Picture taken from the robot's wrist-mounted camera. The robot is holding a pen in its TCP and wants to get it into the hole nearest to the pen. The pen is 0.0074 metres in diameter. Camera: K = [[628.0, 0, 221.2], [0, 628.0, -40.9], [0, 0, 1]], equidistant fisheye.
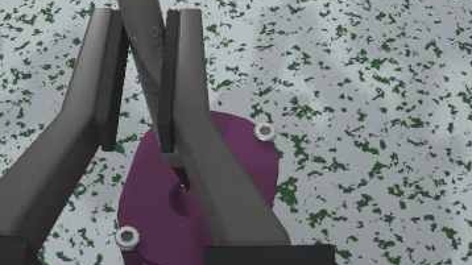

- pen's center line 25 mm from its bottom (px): (171, 127)
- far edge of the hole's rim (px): (189, 178)
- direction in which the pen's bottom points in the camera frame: [0.11, 0.81, 0.58]
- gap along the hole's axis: 4 mm
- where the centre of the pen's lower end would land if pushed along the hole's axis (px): (188, 196)

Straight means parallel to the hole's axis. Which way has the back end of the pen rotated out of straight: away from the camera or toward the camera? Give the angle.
Away from the camera, 4°

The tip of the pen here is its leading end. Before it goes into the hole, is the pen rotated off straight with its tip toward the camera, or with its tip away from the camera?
It's rotated with its tip toward the camera.
